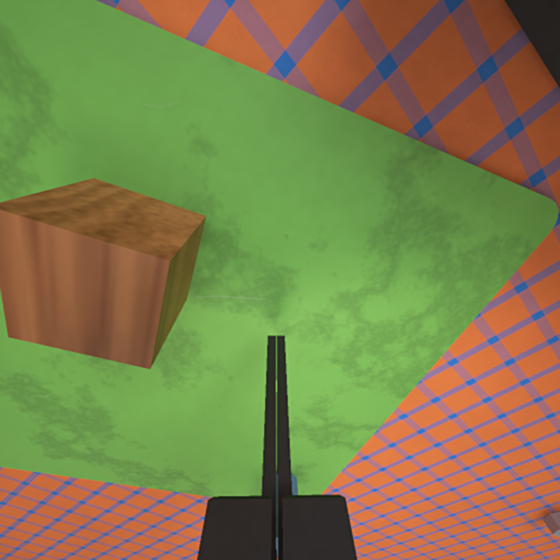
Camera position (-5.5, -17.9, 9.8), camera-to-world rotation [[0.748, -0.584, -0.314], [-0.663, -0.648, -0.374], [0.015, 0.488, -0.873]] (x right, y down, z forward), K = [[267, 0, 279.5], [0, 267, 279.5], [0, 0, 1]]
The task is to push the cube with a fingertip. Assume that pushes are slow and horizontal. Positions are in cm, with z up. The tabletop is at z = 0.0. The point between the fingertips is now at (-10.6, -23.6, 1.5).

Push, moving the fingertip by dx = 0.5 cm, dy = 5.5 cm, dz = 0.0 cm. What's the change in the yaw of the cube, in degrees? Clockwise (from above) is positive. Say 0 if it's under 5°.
-19

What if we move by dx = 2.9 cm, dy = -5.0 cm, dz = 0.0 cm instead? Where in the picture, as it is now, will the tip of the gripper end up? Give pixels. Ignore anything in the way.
(397, 372)

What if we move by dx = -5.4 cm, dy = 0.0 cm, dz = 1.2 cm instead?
(185, 423)

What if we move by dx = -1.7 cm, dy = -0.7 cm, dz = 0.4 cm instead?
(257, 377)

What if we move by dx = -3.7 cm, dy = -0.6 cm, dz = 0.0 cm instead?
(225, 390)

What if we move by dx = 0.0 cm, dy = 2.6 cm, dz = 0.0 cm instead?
(230, 303)
